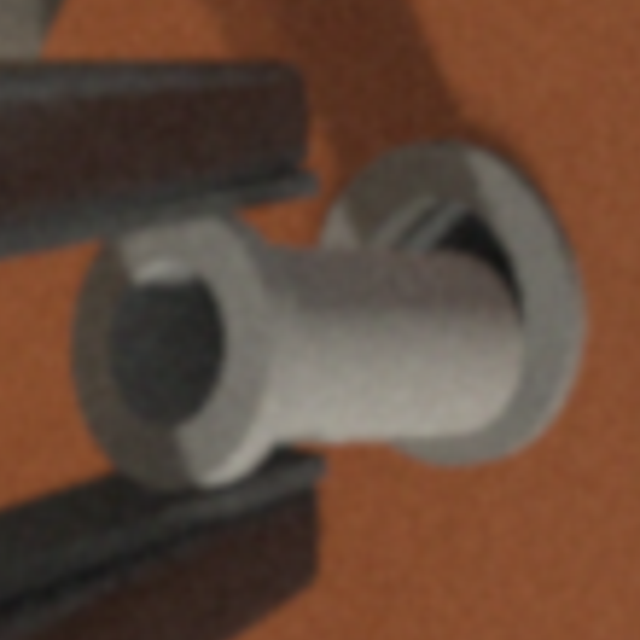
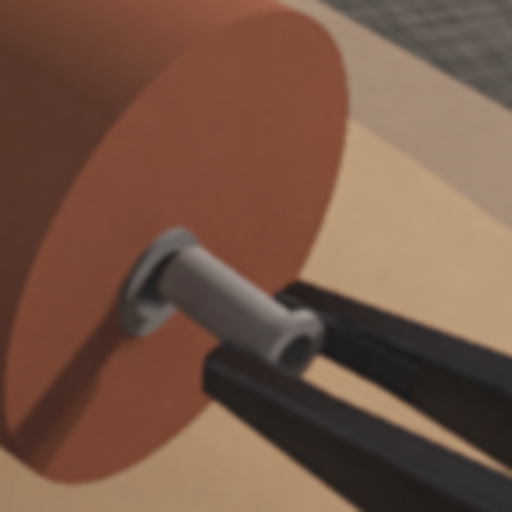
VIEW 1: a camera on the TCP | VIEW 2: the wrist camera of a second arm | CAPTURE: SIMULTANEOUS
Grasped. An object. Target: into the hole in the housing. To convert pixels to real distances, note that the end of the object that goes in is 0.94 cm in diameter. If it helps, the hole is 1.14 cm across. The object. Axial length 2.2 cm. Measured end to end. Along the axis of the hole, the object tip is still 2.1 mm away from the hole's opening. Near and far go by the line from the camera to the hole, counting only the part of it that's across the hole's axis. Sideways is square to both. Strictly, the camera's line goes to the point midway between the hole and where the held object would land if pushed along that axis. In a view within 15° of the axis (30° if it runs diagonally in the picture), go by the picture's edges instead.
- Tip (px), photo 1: (449, 343)
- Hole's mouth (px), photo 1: (437, 301)
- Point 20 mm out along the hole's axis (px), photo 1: (191, 342)
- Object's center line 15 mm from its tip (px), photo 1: (269, 343)
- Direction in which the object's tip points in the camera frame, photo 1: [0.64, 0.19, 0.75]
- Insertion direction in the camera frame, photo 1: [0.64, 0.08, 0.76]
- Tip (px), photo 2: (182, 273)
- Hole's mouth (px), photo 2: (162, 284)
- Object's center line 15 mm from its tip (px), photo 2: (255, 328)
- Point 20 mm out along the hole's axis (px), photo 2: (269, 350)
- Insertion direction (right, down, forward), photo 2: [-0.69, -0.40, 0.61]
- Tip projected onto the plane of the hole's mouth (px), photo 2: (171, 266)
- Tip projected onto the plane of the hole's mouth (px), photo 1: (472, 338)
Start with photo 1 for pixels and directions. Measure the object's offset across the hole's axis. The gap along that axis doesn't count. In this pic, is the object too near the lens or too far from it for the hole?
Too near
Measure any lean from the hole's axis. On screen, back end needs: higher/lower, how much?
Lower, 6°
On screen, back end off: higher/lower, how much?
Higher, 6°
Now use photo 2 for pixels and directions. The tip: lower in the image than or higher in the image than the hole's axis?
Higher
